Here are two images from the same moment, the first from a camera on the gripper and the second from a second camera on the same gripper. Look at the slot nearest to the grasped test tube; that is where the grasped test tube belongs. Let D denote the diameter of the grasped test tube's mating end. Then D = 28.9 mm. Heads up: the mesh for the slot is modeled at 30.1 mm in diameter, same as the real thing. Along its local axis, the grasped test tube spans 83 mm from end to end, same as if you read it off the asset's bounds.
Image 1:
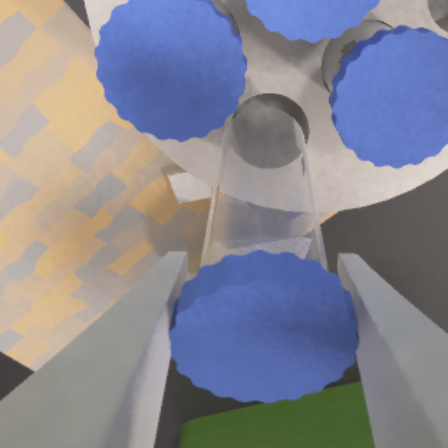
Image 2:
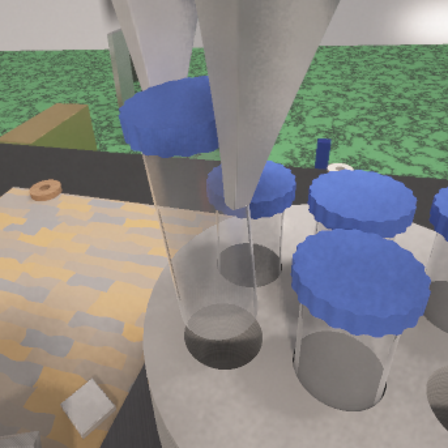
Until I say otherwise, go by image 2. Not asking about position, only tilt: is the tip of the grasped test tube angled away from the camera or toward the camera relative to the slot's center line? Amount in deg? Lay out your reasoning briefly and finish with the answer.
Tip at (219, 307)
50 mm back along its center line: (201, 200)
If it were straight, that would be at (214, 195)
The difference has a component of 3.6 px toward the camera
At about 1.75 px/mm, that's 3.6 / 1.75 = 2.1 mm
Its tail end leans asin(2.1 / 50) = 2° that way, so its tip points away from the camera
So: Away, 2°

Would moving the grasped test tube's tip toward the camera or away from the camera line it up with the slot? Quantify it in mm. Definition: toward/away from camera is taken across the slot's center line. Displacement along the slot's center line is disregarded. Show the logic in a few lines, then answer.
Image 2: tip at (219, 307), slot at (222, 333)
Image 1: tip at (263, 144), slot at (269, 132)
Let g be the gap along the axis, d the offset away from image 2's camera, and s the offset to the right in image 2
s ≈ -1.1 mm
In image 2 it looks 9.1 mm out along the axis: 0.62 g + 0.78 d = 9.1
In image 1 it looks 3.9 mm out along the axis: 0.35 g - 0.58 d - 0.74 s = 3.9
Solving: g = 12.1 mm, d = 2.0 mm
So: Toward, 2.0 mm

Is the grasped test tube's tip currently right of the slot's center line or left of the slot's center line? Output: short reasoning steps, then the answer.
Tip at (219, 307), slot at (222, 333)
Gap along the axis ≈ 12.2 mm
Pushed straight in, it lands at (219, 329)
Its miss has a component of 2.9 px left
Scale that way ≈ 2.59 px/mm
Offset = 2.9 / 2.59 = 1.1 mm
So: Left
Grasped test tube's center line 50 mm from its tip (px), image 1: (263, 236)
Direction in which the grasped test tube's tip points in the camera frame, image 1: [-0.02, -0.56, 0.83]
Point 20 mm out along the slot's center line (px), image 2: (221, 296)
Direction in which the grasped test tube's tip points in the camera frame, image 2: [0.17, 0.84, 0.52]
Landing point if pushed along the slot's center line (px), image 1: (263, 132)

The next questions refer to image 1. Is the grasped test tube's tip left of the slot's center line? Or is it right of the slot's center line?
Left

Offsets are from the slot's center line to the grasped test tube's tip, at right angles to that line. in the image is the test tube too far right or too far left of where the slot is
too far left
